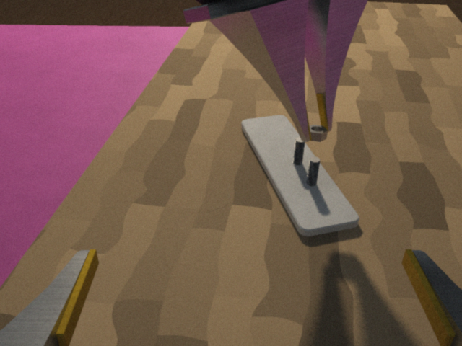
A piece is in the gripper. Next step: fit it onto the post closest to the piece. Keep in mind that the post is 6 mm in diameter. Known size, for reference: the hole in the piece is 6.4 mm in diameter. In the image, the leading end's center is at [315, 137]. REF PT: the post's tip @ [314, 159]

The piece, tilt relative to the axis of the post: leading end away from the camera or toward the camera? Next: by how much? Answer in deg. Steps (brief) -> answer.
If it were straight, the piece would be seen about 59° from end-on
It's seen about 64° from end-on
Its rear end leans 64 - 59 = 5° away from the camera, so its leading end points toward the camera
Answer: toward, 5°
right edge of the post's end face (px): [320, 160]
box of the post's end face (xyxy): [309, 156, 320, 162]
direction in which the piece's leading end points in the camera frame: [-0.03, 0.85, 0.52]
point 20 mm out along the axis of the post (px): [319, 127]
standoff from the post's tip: 14.0 mm
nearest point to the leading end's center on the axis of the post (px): [318, 137]
